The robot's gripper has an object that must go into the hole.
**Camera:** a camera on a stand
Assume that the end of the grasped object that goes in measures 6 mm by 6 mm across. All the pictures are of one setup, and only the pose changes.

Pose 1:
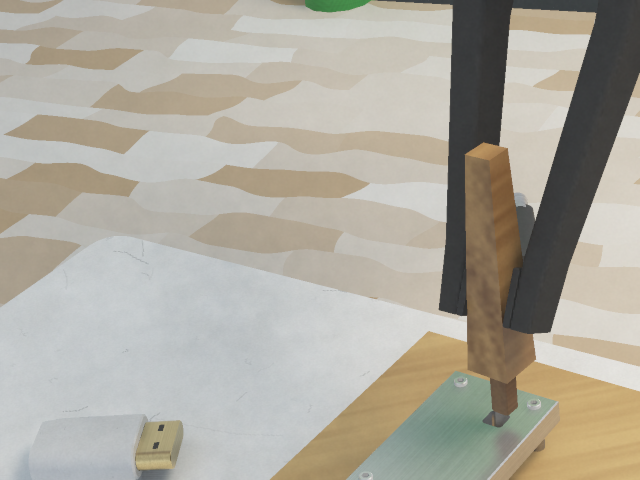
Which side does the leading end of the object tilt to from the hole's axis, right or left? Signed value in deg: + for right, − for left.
-1
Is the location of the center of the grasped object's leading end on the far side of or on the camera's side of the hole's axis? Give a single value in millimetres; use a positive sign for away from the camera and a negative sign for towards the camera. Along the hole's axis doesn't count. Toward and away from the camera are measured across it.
-2.1
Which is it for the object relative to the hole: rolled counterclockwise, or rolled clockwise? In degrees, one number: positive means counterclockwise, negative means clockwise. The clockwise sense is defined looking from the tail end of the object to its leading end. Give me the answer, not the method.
-5
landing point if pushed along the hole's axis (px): (506, 422)
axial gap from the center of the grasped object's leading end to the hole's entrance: 5.2 mm

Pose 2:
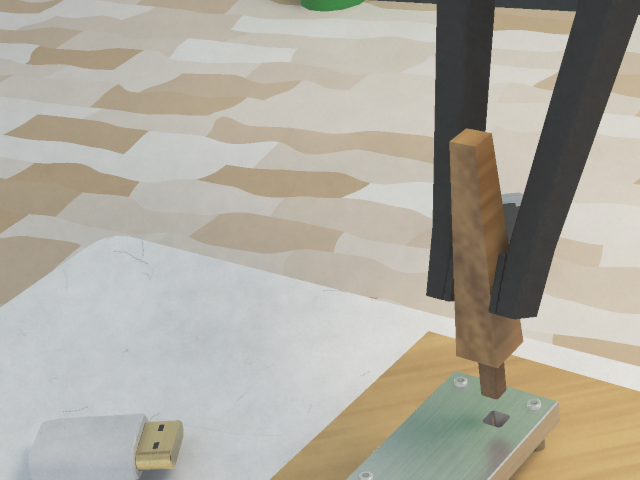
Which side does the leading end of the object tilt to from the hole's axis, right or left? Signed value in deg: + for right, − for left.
0
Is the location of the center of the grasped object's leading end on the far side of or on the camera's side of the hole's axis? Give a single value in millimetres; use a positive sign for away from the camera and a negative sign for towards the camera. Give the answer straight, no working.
0.0
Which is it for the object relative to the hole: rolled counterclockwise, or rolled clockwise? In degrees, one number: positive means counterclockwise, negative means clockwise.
0
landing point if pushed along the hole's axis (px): (496, 419)
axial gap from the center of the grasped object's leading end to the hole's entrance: 10.0 mm
